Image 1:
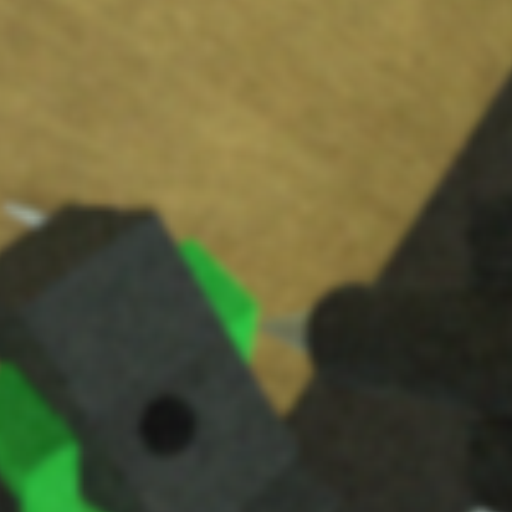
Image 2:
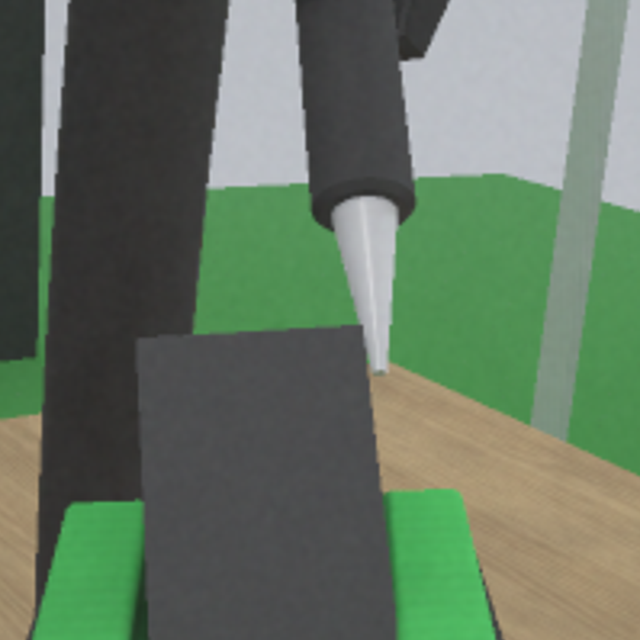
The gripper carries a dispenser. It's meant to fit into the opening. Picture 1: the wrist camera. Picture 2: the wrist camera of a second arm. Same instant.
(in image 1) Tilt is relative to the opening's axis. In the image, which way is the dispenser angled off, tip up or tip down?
Tip down

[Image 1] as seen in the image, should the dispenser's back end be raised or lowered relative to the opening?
it should be lowered.

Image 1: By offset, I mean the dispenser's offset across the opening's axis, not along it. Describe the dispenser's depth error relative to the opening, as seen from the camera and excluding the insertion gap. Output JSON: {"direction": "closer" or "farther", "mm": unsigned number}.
{"direction": "farther", "mm": 7.6}

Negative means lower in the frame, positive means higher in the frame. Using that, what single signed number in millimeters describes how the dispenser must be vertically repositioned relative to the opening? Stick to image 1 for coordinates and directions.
-15.1 mm

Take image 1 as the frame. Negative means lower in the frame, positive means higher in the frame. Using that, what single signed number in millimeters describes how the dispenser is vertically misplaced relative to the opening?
+15.1 mm

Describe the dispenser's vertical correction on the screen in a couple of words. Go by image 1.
Move it down
